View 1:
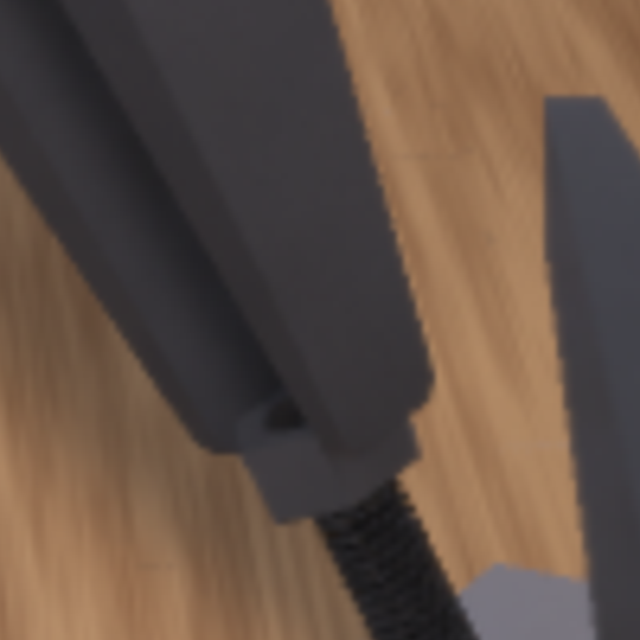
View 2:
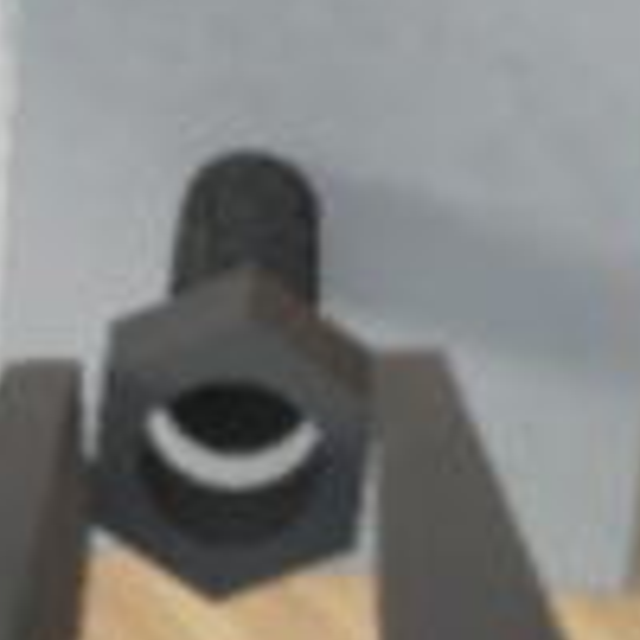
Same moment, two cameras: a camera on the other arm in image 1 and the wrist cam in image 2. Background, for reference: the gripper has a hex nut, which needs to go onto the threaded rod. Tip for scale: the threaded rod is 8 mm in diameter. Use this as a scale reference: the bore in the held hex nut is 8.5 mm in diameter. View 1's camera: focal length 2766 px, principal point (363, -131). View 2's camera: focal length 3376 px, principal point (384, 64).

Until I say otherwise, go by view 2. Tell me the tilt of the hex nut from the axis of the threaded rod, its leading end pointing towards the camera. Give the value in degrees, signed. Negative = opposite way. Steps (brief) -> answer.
If it were straight, the hex nut would be seen about 24° from end-on
It's seen about 24° from end-on
Its back end leans 24 - 24 = 0°
Answer: 0
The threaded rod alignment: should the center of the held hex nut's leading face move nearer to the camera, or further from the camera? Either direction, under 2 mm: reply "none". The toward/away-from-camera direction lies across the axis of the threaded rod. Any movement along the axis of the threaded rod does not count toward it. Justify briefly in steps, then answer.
View 2: leading end at (235, 404), threaded rod at (235, 387)
View 1: leading end at (346, 475), threaded rod at (353, 493)
Let g be the gap along the axis, d the offset away from view 2's camera, and s the offset to the right in view 2
s ≈ 0.0 mm
In view 2 it looks 0.8 mm out along the axis: 0.4 g + 0.92 d = 0.8
In view 1 it looks 1.5 mm out along the axis: 0.93 g + 0.16 d + 0.32 s = 1.5
Solving: g = 1.6 mm, d = 0.2 mm
Answer: none
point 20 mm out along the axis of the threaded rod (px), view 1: (246, 277)
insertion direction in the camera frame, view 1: [0.42, 0.89, 0.17]
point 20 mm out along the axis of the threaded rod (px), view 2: (220, 574)
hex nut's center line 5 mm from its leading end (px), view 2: (231, 448)
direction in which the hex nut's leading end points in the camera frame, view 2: [-0.01, -0.31, 0.95]
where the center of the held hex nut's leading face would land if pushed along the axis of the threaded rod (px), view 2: (236, 391)
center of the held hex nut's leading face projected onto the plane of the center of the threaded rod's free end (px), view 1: (354, 492)
